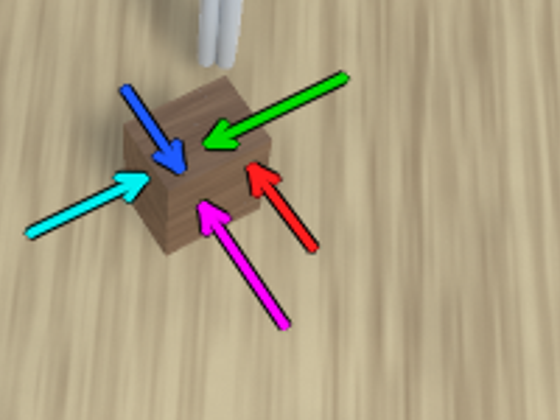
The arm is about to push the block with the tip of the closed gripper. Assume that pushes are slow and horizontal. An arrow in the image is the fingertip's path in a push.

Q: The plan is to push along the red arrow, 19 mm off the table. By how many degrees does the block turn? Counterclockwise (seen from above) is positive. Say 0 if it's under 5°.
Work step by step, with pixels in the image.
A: The push goes from [312, 247] to [252, 168].
In the image, it goes mostly up.
The center of mass is at [194, 168]. Projected to the push's height, it's at [194, 174].
The push's line passes right of the center of mass.
Pushing up, right of the center of mass, turns it counterclockwise.
Answer: 29
